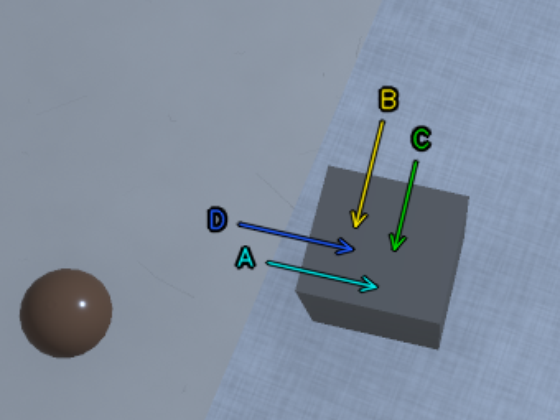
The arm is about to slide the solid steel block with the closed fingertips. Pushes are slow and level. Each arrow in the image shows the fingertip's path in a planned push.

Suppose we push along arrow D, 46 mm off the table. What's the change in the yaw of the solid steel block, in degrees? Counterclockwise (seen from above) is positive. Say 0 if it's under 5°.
0

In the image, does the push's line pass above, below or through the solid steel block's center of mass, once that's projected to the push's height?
Through it

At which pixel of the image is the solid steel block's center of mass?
(386, 262)

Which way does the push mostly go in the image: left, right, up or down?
right

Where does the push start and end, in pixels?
From (239, 224) to (351, 249)
